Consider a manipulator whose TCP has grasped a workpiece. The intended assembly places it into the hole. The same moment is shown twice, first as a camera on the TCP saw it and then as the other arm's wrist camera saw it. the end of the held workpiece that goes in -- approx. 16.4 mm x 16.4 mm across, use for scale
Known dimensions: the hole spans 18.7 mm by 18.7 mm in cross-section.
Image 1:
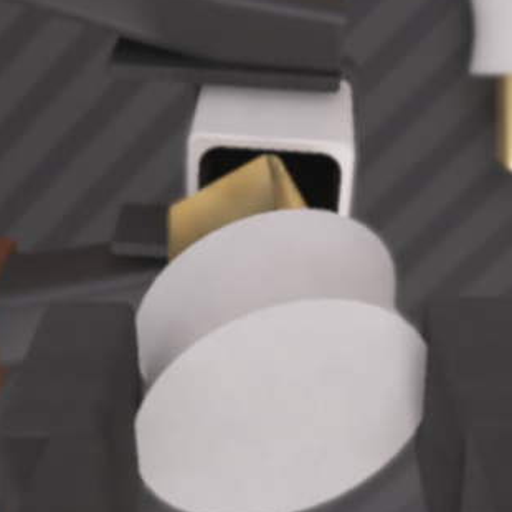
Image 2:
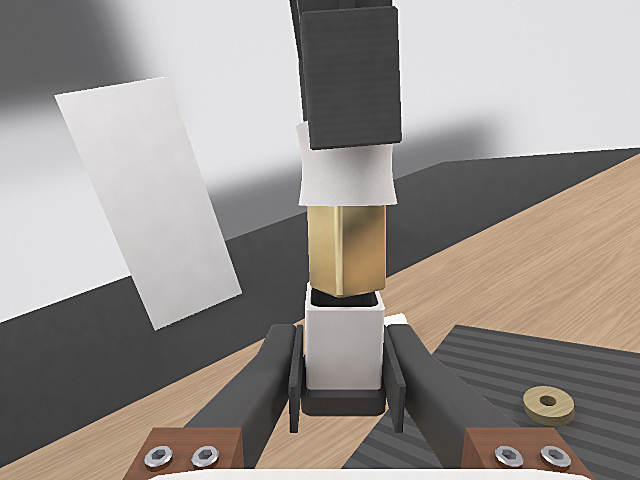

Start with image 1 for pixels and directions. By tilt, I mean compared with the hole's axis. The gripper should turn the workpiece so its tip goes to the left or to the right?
So the tip goes to the right.
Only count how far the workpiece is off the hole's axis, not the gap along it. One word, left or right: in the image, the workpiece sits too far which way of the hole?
left
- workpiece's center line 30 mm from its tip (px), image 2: [345, 179]
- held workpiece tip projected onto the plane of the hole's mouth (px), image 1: [249, 221]
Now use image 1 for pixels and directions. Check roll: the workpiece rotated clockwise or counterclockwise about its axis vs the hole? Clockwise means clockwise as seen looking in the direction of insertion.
counterclockwise
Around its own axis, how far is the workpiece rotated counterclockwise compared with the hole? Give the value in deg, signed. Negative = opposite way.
31.5
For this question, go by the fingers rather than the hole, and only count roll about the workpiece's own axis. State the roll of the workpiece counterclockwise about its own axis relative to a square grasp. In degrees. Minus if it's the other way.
27.6
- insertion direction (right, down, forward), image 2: [0.00, 0.96, 0.26]
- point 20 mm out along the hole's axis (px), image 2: [344, 226]
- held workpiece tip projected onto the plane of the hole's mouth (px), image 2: [346, 296]
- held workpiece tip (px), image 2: [347, 287]
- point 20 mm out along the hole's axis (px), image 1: [261, 287]
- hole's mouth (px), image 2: [343, 293]
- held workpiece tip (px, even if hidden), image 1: [248, 230]
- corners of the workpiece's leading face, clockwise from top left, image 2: [309, 286], [353, 278], [386, 289], [339, 298]
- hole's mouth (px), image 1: [267, 216]
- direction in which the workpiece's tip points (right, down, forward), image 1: [-0.10, -0.56, 0.82]
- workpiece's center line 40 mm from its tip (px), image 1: [278, 392]
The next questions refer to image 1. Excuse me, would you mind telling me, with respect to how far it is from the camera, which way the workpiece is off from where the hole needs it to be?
Too far from the camera
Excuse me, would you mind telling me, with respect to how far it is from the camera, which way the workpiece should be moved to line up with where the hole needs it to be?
Nearer the camera
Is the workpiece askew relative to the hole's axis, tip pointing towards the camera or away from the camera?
away
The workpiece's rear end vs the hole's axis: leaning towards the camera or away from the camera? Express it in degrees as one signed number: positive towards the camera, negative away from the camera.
1.7
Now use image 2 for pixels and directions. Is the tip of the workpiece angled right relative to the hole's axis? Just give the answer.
yes
